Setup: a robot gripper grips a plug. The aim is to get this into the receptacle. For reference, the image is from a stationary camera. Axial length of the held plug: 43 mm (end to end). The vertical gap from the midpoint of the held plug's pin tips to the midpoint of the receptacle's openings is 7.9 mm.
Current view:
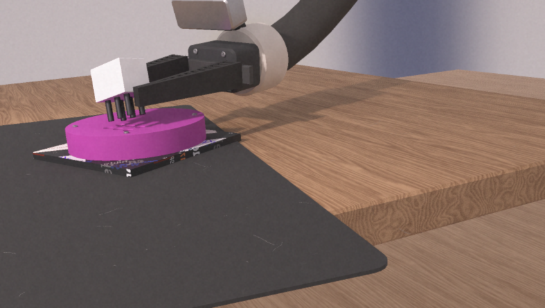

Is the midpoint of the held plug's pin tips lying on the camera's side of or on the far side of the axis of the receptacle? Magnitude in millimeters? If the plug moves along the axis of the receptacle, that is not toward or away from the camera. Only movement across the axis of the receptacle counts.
Can't tell exactly from this view: somewhere between 6.0 mm to the camera's side and 11.0 mm to the far side. A closer look or another angle would help.
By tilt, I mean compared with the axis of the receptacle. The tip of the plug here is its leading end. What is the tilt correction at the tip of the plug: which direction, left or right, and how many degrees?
Left, 3°
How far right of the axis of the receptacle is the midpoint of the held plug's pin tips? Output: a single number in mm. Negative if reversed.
3.0
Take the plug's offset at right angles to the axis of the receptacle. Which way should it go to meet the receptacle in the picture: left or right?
Left
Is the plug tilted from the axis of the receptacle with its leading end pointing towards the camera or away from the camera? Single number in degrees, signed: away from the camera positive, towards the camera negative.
-18
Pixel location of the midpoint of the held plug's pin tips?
[126, 117]
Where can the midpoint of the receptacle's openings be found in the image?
[124, 127]
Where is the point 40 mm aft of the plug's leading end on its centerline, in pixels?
[118, 67]
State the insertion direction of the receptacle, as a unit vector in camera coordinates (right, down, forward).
[0.06, 0.97, 0.25]
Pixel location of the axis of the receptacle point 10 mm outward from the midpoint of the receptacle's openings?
[122, 114]
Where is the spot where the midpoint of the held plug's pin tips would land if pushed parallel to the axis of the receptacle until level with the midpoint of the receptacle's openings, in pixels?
[128, 127]
